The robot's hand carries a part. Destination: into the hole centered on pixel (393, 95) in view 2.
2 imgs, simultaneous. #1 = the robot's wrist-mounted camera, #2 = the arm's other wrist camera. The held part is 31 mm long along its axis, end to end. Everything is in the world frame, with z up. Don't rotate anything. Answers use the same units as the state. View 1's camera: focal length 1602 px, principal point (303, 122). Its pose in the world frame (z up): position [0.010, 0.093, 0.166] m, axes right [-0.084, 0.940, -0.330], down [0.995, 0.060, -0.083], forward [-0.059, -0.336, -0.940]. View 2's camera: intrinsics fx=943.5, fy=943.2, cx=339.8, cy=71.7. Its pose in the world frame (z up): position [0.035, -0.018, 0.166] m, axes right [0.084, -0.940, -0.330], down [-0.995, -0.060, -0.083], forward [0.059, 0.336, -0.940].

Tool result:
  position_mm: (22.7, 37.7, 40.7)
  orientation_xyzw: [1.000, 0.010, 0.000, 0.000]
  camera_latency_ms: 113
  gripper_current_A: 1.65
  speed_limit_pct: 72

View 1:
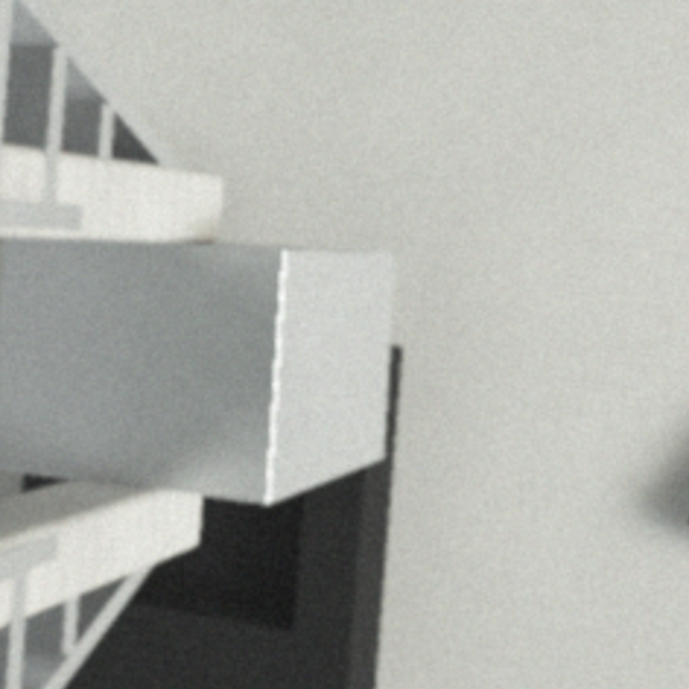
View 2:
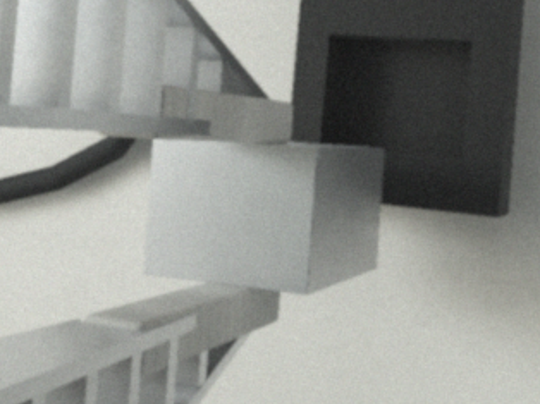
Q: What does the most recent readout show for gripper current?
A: 1.65 A
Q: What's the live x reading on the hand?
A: 22.7 mm
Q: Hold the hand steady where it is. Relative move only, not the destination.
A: (0.0, 0.0, 0.0)
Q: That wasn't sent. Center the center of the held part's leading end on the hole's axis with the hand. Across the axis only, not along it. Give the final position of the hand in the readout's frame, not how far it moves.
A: (41.7, 27.2, 40.7)
